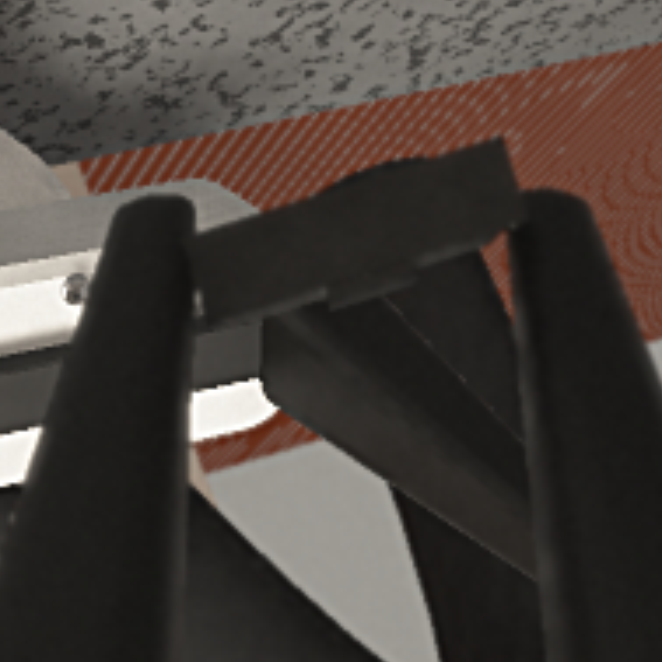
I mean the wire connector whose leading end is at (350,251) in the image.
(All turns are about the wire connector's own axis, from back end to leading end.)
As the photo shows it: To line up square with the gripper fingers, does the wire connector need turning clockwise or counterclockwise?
clockwise
